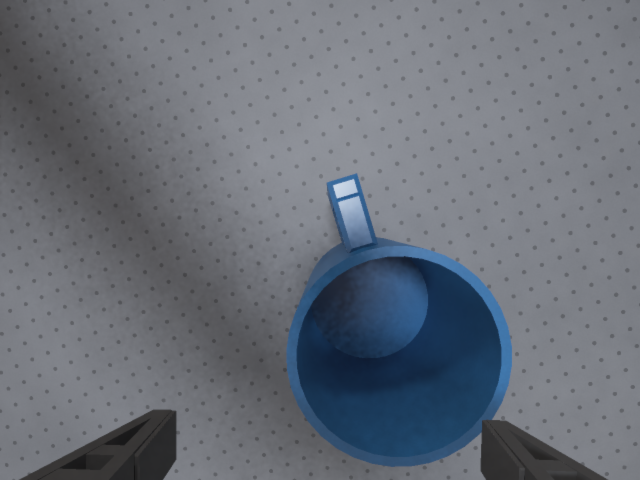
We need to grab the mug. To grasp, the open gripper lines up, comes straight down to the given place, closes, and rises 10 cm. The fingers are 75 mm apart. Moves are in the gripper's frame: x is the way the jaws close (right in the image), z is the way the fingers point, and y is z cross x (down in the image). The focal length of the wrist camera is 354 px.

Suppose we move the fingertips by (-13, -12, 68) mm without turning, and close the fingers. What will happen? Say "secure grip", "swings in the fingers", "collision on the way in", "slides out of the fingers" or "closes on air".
secure grip

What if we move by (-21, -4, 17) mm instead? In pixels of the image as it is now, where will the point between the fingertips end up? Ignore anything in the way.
(256, 390)

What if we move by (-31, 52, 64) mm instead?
(256, 464)

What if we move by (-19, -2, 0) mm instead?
(250, 429)

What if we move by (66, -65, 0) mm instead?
(614, 177)

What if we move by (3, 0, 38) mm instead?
(335, 374)

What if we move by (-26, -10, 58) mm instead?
(266, 328)

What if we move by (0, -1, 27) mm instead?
(327, 384)
